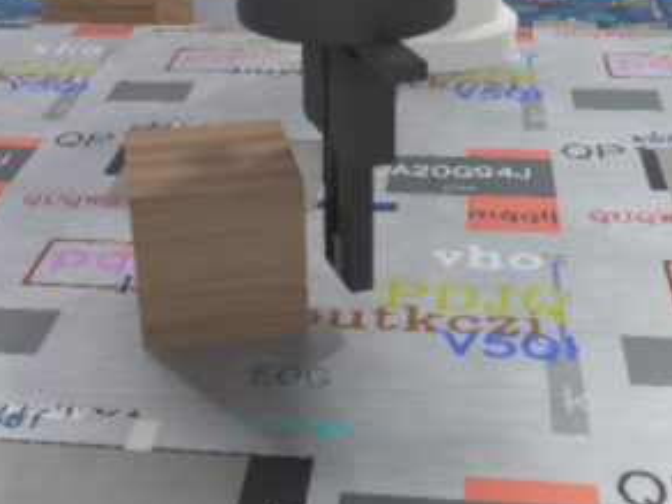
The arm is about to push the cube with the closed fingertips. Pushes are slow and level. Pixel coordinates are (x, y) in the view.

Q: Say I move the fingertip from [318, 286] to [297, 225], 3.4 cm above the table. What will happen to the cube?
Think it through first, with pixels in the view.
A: In the view, it goes mostly up.
The center of mass is at [214, 230]. Projected to the push's height, it's at [213, 218].
The push's line passes right of the center of mass.
Pushing up, right of the center of mass, turns it counterclockwise.
Answer: It slides, and turns counterclockwise by about 35° (seen from above).
